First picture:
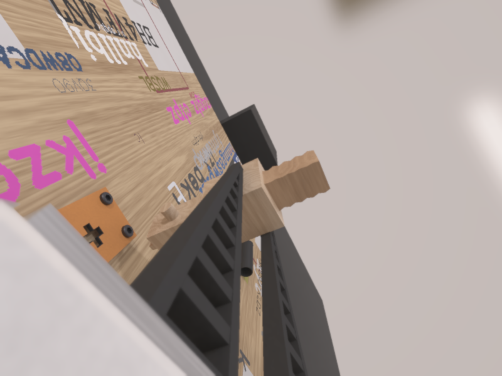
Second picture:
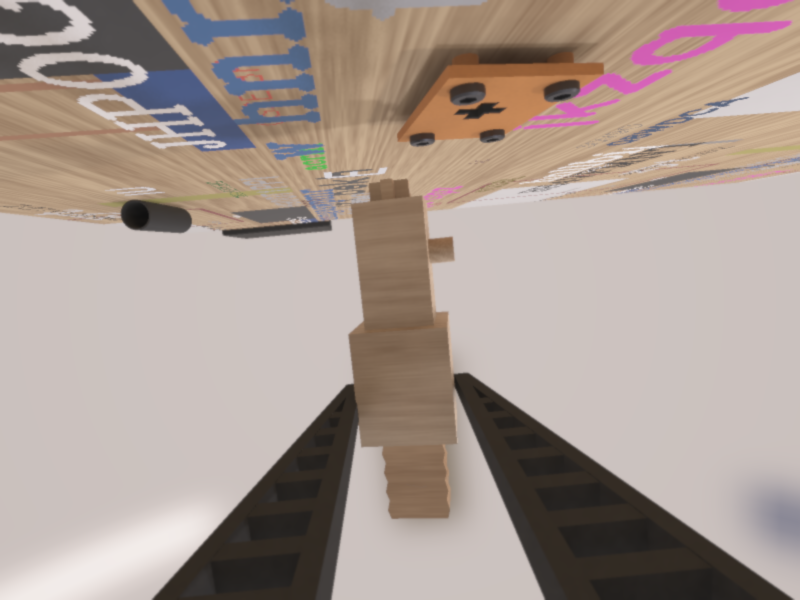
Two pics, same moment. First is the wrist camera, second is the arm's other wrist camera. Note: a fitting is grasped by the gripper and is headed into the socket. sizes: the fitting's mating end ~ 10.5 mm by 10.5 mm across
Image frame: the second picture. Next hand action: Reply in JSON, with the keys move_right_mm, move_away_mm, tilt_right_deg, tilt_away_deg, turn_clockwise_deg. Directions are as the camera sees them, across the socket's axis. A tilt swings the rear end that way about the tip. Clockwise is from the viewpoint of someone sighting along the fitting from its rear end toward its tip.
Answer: {"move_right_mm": 23.6, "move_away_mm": -12.1, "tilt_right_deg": 0, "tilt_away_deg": 0, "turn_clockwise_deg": 19}
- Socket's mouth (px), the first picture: (93, 235)
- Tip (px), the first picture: (153, 241)
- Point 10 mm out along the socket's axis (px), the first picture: (110, 227)
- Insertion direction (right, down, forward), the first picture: [-0.89, 0.39, 0.23]
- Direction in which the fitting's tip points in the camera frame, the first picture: [-0.89, 0.39, 0.23]
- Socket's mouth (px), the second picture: (480, 111)
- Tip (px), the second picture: (388, 181)
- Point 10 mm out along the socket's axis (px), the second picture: (483, 156)
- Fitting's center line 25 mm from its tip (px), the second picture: (398, 275)
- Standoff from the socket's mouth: 11.3 mm
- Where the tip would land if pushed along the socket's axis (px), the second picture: (384, 137)
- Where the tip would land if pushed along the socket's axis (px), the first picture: (136, 248)
